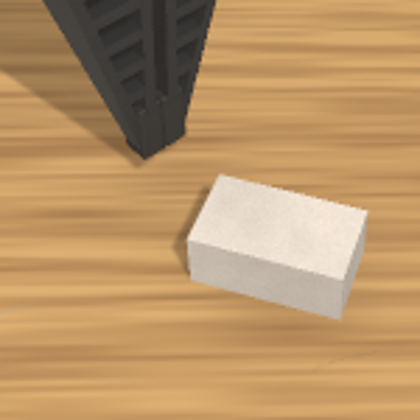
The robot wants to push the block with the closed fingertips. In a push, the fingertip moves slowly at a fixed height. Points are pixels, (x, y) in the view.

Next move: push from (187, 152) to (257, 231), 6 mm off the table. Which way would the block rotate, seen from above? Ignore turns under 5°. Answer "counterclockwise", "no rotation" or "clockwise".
counterclockwise
